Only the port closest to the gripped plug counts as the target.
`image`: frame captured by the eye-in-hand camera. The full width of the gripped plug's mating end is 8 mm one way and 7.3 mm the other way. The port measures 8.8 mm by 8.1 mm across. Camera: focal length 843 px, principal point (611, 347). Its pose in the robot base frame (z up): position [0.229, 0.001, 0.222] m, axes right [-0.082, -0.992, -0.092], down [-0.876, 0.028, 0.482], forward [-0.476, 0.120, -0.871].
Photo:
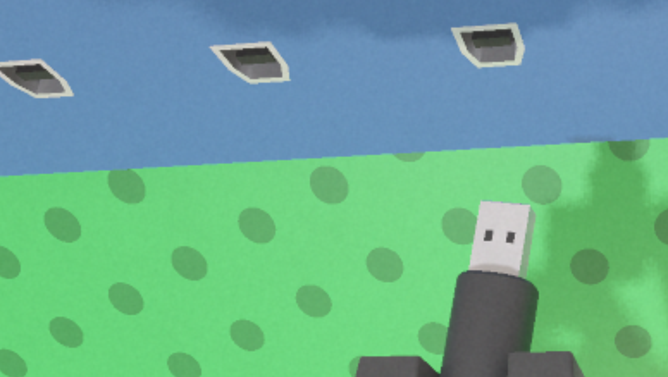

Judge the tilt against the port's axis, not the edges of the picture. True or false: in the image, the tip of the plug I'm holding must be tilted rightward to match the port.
False
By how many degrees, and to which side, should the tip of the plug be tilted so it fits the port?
6° to the left
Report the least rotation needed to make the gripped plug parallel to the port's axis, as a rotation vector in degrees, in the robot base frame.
[6, 9, 6]
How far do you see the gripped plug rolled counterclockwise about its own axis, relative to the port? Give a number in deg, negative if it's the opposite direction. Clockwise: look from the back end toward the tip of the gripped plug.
0
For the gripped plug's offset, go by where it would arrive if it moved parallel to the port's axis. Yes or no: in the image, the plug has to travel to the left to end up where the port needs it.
Yes
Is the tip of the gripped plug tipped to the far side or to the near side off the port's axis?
near side
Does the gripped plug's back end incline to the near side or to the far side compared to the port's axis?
far side
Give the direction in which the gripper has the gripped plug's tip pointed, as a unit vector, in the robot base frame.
[0.76, -0.14, -0.63]
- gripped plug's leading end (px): (511, 209)
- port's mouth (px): (491, 46)
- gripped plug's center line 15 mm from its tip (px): (496, 300)
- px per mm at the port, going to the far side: 3.9
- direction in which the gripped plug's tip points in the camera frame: [0.14, -0.98, 0.17]
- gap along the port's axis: 30 mm
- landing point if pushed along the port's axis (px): (520, 53)
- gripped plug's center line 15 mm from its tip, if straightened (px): (506, 296)
